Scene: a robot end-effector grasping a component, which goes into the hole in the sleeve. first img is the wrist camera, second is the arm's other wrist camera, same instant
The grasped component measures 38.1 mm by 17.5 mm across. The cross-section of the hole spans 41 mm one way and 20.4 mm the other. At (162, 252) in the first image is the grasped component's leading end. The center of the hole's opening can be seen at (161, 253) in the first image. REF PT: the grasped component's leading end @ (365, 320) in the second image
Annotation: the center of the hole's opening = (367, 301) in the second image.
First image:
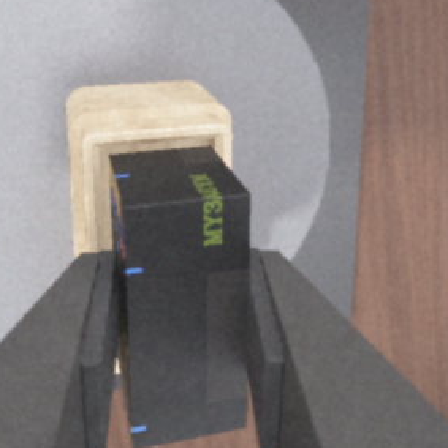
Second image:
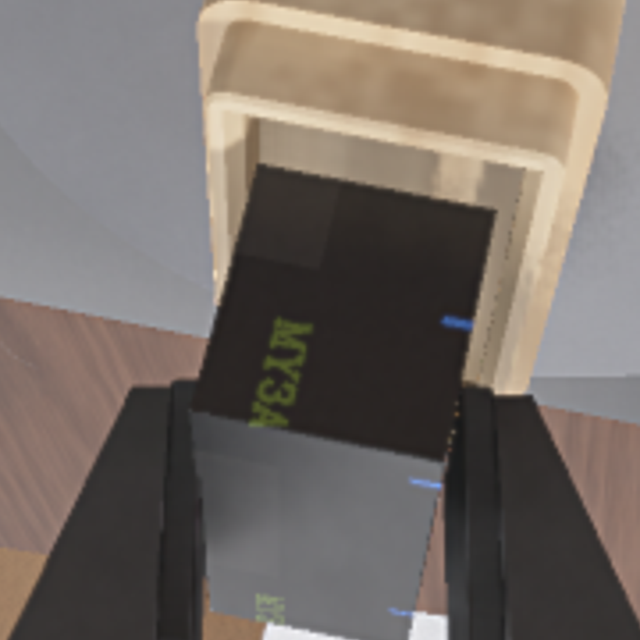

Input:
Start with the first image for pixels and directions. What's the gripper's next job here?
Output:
It's lined up and straight, so slide it straight in.
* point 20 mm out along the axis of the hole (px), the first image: (187, 324)
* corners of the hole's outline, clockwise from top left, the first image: (99, 149), (217, 139), (216, 345), (108, 363)
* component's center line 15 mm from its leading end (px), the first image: (181, 302)
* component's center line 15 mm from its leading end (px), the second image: (326, 483)
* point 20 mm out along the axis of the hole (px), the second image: (315, 521)
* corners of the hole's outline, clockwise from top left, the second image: (239, 123), (524, 178), (466, 437), (249, 394)
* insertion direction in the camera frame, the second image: [0.21, -0.90, 0.39]
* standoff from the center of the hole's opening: 1 mm
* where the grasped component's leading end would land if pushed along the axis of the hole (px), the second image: (368, 307)
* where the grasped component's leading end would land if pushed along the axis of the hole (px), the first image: (161, 248)
